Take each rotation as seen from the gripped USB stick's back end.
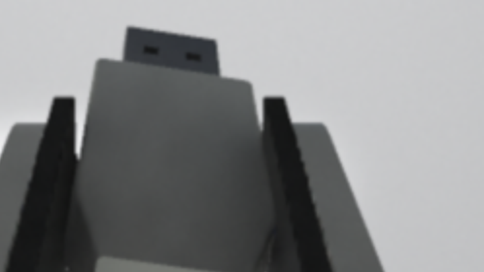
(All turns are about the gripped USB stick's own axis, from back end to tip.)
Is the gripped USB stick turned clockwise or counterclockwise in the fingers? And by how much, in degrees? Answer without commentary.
10 degrees clockwise
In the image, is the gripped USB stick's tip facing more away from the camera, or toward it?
Away
